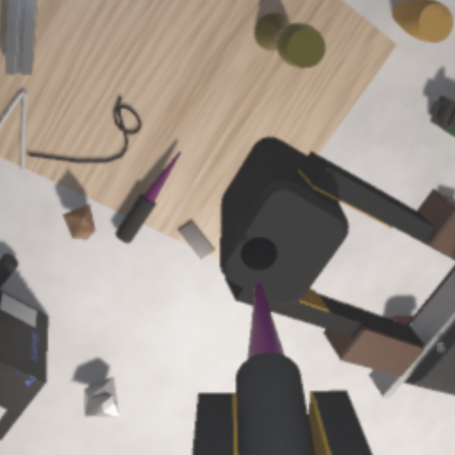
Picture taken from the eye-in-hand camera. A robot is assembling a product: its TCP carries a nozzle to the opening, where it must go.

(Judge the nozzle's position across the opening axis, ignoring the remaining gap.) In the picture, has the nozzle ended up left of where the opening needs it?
Yes
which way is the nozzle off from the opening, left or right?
left
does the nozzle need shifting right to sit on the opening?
yes
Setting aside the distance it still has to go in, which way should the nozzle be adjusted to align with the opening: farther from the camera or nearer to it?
Nearer
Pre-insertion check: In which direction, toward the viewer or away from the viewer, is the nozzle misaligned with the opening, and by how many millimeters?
Away from the viewer, 7 mm
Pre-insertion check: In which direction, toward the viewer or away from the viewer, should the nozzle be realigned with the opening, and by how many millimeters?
Toward the viewer, 7 mm
